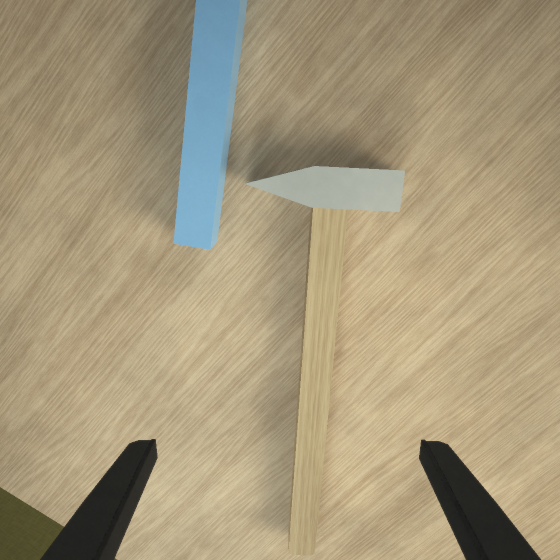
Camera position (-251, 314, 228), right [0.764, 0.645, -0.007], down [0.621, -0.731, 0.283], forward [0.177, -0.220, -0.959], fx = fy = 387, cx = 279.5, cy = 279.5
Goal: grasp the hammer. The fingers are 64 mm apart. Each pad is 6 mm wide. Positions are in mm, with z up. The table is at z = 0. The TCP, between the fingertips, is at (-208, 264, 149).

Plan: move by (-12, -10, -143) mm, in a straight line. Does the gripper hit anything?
Yes.
